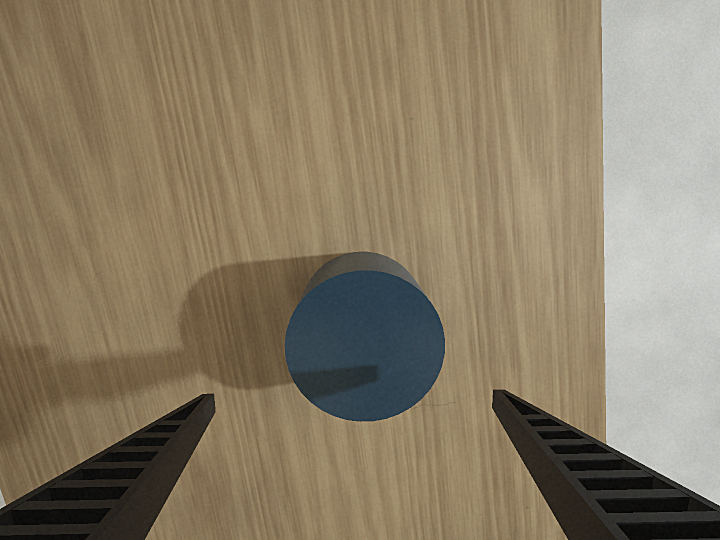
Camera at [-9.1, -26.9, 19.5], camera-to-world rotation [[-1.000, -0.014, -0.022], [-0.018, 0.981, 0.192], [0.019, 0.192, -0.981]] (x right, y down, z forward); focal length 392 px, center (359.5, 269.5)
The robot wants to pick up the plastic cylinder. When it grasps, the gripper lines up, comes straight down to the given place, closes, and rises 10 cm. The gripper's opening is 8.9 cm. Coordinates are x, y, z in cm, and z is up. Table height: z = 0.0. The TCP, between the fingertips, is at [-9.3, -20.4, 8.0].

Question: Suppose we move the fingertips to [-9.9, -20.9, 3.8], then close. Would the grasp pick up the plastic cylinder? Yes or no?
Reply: Yes

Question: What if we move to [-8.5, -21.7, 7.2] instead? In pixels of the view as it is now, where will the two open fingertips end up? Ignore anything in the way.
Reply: [200, 353] and [465, 350]

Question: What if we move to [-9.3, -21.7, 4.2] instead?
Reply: [245, 325] and [462, 322]

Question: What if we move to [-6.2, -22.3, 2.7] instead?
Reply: [184, 299] and [386, 297]

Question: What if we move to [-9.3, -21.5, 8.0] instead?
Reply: [213, 371] and [495, 367]

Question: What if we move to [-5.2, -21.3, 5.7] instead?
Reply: [125, 348] and [366, 345]

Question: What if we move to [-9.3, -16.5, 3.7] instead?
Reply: [252, 432] and [451, 429]

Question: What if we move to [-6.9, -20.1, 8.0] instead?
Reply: [142, 411] and [420, 407]

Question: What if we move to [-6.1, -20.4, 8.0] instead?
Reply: [113, 402] and [393, 397]
